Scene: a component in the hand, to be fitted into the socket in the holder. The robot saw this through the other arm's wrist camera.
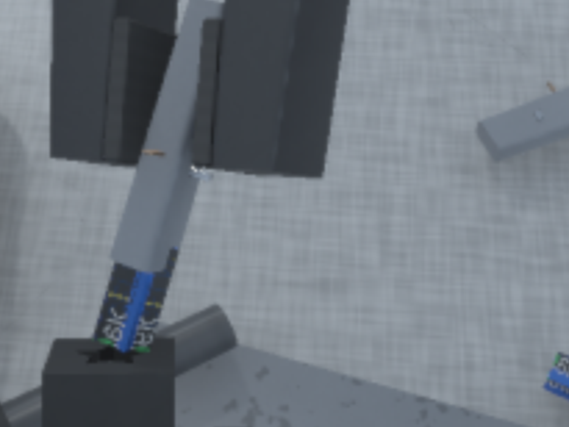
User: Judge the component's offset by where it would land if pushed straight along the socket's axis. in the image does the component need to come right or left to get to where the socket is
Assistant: left

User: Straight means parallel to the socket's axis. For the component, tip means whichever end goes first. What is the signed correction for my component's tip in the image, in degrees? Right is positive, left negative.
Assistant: 17°

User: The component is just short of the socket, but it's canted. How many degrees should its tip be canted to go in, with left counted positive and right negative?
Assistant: -17°
